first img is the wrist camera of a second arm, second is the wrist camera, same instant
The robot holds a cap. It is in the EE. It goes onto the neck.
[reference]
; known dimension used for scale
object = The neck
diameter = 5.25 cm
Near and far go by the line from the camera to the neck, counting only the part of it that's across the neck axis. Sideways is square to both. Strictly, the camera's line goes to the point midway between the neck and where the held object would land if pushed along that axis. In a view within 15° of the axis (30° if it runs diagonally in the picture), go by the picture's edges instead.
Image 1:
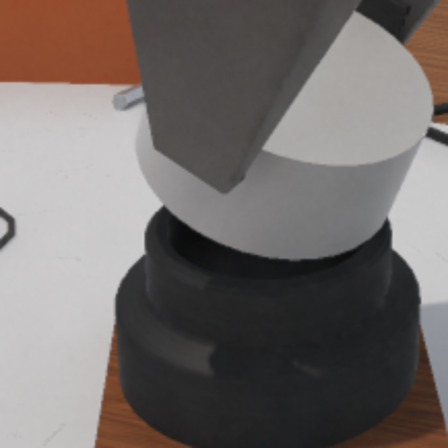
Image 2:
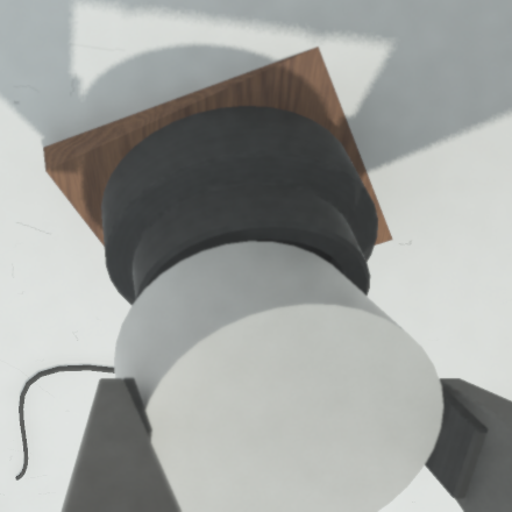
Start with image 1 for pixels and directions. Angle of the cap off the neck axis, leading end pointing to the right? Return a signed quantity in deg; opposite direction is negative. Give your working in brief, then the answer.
Leading end at (268,161)
10 mm back along its center line: (280,127)
If it were straight, that would be at (267,119)
The difference has a component of 12.6 px to the right
At about 4.8 px/mm, that's 12.6 / 4.8 = 2.6 mm
Its rear end leans asin(2.6 / 10) = 15° that way, so its leading end points to the left
So: -15
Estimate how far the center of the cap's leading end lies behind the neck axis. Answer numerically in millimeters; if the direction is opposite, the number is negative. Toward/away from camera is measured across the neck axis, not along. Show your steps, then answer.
Image 1: leading end at (268,161), neck at (269,225)
Image 2: leading end at (238,354), neck at (249,302)
Let g be the gap along the axis, d the offset away from image 1's camera, and s the offset to the right in image 1
s ≈ -0.3 mm
In image 1 it looks 13.6 mm out along the axis: 0.87 g + 0.49 d = 13.6
In image 2 it looks -5.4 mm across the axis (right is positive): -0.99 d - 0.15 s = -5.4
Solving: g = 12.5 mm, d = 5.5 mm
So: 5.5
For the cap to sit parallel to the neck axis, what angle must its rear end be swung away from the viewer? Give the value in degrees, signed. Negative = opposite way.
16
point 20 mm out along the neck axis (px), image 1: (269,141)
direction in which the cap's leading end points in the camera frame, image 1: [-0.33, 0.76, 0.55]
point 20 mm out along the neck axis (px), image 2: (270,376)
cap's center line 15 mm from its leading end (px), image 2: (265,396)
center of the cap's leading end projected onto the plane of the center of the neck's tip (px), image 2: (227,310)
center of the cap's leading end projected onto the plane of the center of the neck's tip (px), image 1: (268,212)
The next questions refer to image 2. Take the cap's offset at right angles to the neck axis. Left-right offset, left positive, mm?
5.4 mm
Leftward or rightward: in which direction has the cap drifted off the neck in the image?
Leftward
